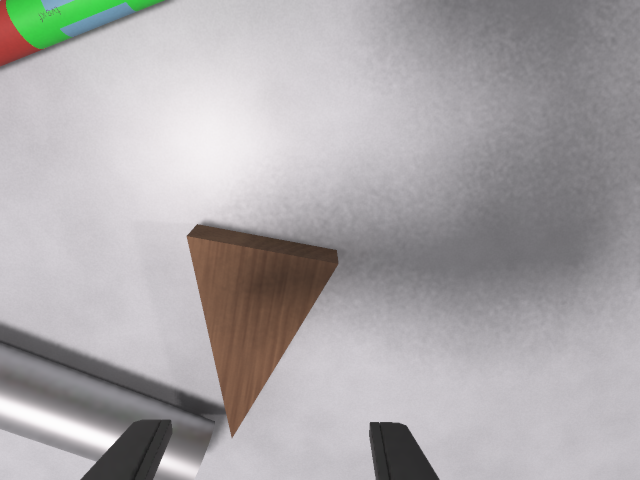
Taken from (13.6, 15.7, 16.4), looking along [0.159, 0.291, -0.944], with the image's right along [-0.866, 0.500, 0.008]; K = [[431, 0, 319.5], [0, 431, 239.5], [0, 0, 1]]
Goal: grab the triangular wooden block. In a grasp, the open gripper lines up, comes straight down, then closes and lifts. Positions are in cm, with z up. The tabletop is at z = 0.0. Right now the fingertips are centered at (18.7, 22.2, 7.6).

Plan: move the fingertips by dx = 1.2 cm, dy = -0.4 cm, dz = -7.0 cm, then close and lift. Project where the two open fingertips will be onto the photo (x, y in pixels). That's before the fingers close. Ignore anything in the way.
(196, 303) and (318, 305)

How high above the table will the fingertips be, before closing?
0.6 cm

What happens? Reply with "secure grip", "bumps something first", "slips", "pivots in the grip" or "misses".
secure grip

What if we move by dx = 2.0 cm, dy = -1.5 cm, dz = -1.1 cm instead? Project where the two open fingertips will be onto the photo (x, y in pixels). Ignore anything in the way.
(92, 388) and (274, 390)

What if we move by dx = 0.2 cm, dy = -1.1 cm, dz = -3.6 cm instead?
(182, 323) and (334, 325)

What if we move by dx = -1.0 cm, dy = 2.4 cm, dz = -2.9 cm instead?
(267, 396) and (418, 398)
